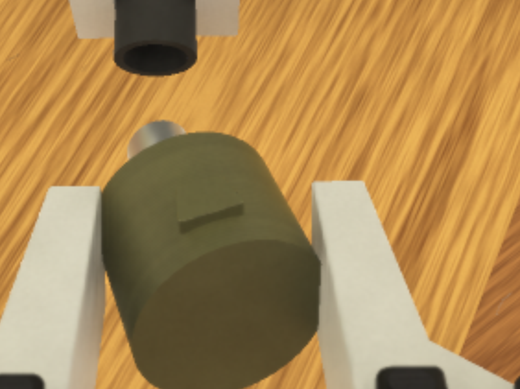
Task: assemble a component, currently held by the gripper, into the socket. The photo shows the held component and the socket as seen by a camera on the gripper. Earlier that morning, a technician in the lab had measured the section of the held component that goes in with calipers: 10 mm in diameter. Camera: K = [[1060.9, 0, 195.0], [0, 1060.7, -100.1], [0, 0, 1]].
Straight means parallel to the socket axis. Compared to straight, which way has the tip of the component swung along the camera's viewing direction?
Away from the camera
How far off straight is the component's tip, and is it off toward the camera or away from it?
29°, away from the camera
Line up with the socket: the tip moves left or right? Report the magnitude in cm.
left, 0.03 cm
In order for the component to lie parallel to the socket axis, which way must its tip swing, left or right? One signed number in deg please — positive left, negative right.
-16
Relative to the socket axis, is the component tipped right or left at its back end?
right
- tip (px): [156, 144]
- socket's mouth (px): [155, 58]
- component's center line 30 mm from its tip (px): [217, 285]
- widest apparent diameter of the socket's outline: 65 px
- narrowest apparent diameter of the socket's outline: 28 px
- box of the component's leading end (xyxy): [127, 120, 185, 168]
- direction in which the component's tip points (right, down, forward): [-0.30, -0.43, 0.85]
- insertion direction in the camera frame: [-0.01, -0.83, 0.56]
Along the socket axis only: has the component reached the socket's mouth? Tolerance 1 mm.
no
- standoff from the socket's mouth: 1.49 cm
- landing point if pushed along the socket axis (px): [157, 58]
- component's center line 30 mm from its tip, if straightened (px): [155, 346]
